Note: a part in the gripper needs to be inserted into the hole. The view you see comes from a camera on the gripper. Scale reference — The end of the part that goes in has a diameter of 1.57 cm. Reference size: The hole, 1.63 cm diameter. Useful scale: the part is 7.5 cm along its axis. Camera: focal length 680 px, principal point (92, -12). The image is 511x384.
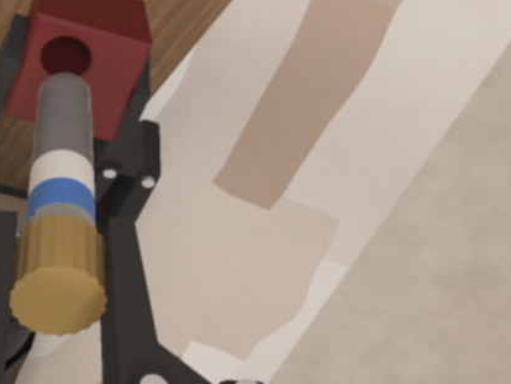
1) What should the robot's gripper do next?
It's lined up and straight, so slide it straight in.
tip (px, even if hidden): (64, 93)
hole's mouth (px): (65, 59)
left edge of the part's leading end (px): (41, 92)
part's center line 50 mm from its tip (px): (60, 213)
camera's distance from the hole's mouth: 22.3 cm
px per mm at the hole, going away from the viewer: 2.7
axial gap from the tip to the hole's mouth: 19.8 mm
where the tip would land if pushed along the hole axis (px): (65, 59)
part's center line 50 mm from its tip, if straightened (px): (60, 213)
